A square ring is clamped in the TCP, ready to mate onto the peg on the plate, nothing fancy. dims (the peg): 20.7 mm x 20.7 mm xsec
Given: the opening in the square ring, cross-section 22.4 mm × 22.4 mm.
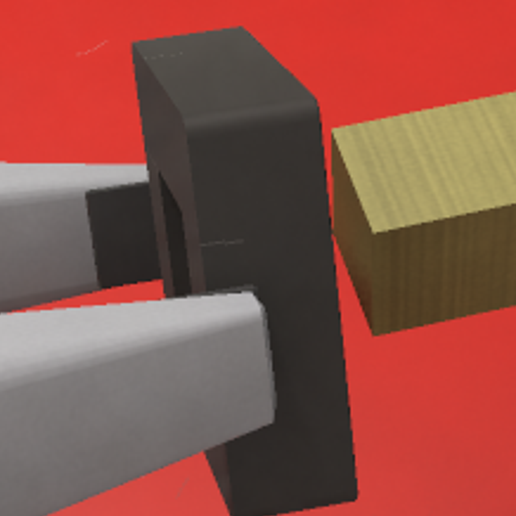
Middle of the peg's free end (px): [352, 233]
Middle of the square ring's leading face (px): [297, 250]
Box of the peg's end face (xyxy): [331, 129, 373, 337]
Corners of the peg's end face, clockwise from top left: [331, 129], [373, 233], [372, 337], [333, 233]
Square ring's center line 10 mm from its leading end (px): [223, 262]
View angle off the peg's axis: 79°
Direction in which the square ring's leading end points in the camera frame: [0.98, -0.16, 0.14]

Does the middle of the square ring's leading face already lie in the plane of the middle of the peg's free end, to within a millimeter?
No
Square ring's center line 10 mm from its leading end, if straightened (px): [224, 266]
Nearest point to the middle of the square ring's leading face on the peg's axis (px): [288, 246]
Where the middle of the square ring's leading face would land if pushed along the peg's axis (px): [361, 237]

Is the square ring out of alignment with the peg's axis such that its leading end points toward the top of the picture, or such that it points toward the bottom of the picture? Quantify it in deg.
3° down

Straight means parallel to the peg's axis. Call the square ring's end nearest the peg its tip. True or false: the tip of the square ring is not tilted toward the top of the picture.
True

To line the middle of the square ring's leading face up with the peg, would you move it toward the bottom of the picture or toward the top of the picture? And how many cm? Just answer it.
0.1 cm up

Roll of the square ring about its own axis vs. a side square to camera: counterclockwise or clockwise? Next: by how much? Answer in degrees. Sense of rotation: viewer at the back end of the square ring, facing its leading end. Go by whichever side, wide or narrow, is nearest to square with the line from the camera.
18° clockwise

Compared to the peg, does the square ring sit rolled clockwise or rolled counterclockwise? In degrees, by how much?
29° counterclockwise

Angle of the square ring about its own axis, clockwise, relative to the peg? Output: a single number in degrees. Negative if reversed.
-29

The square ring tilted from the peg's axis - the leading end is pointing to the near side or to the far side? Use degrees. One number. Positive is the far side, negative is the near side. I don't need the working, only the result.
0

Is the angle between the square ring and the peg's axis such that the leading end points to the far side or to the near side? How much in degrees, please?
0°

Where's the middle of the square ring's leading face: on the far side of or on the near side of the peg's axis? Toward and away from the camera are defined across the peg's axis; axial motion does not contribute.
Near side

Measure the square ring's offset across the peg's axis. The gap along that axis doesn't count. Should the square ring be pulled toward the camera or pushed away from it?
pushed
